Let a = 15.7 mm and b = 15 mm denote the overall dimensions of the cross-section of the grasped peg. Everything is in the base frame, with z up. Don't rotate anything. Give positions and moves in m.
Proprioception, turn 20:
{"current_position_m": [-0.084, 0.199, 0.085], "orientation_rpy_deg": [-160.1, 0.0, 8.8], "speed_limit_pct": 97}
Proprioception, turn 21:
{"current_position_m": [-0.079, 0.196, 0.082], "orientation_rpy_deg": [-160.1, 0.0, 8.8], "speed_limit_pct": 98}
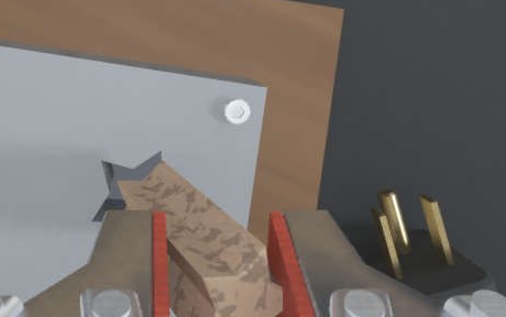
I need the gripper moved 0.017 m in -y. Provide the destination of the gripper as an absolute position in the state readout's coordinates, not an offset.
[-0.079, 0.179, 0.082]
